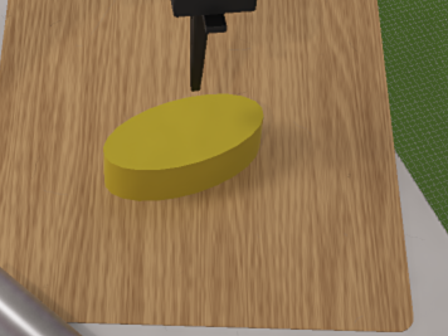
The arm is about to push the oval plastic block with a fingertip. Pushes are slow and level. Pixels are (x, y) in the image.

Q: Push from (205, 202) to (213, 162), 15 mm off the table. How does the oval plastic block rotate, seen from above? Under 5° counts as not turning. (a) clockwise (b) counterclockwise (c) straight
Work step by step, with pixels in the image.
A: In the image, it goes mostly up.
The center of mass is at (183, 147).
The push's line passes right of the center of mass.
Pushing up, right of the center of mass, turns it counterclockwise.
Answer: b
